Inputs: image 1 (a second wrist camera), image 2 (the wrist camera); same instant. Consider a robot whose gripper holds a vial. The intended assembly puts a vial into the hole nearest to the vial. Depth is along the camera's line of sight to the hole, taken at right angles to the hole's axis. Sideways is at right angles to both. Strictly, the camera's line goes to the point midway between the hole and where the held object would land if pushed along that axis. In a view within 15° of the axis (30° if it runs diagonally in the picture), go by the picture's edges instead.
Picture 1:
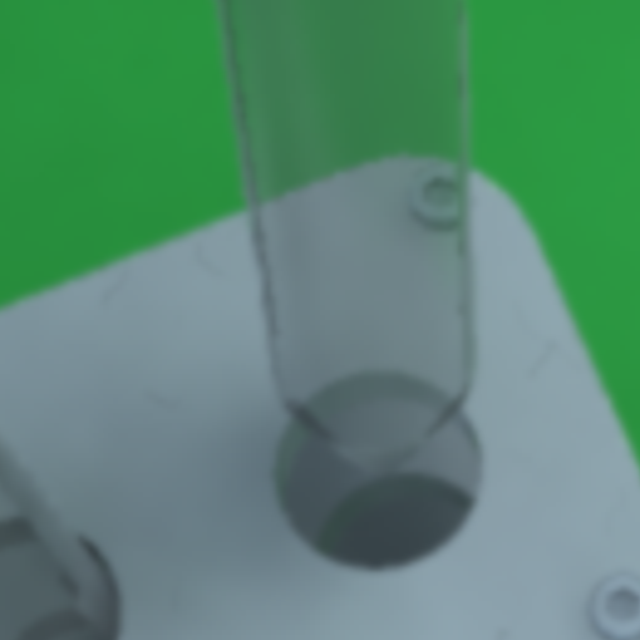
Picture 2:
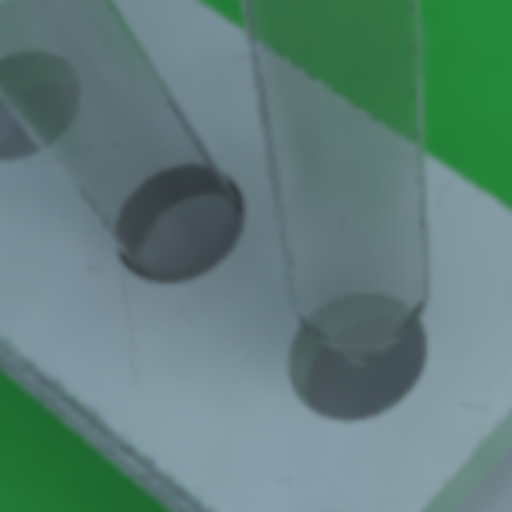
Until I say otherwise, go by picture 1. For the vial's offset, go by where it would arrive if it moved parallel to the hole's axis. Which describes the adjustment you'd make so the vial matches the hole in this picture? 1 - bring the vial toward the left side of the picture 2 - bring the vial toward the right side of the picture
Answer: 1

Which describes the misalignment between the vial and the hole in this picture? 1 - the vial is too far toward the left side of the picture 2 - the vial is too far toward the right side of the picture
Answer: 2

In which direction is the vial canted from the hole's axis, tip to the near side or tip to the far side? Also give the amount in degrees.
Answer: 11.9° to the near side

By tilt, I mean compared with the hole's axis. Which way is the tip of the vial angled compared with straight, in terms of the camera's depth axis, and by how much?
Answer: Toward the camera, 11.9°

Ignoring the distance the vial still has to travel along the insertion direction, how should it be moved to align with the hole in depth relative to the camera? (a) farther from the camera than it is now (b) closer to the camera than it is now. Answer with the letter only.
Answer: b

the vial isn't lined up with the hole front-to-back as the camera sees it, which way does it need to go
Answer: forward, toward the camera

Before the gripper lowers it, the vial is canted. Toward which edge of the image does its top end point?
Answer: Right

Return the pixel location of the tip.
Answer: (383, 455)

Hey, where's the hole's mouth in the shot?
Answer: (378, 469)

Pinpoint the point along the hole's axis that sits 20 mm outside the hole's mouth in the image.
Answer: (350, 382)

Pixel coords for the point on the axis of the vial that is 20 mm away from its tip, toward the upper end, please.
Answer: (369, 306)

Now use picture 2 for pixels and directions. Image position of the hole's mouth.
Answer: (357, 355)

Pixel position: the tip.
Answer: (364, 351)

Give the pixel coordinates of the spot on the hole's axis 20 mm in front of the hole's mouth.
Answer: (301, 265)

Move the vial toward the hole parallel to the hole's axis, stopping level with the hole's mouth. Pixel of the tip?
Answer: (366, 354)

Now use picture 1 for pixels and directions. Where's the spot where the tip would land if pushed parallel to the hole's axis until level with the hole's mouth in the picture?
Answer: (383, 457)

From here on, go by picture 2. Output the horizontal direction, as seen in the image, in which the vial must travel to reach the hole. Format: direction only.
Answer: left
